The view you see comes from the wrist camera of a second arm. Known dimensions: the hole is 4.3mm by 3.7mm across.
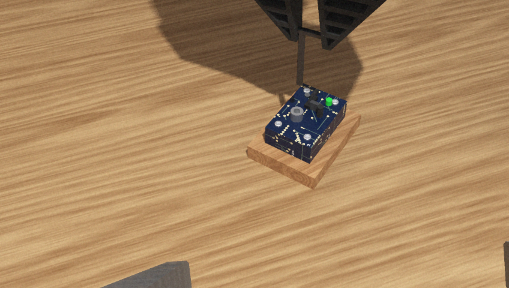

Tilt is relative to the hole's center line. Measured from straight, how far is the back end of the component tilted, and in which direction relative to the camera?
3°, away from the camera

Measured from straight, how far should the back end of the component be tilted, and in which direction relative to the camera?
3°, toward the camera

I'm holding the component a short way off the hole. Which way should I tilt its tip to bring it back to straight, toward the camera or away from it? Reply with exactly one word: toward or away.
away
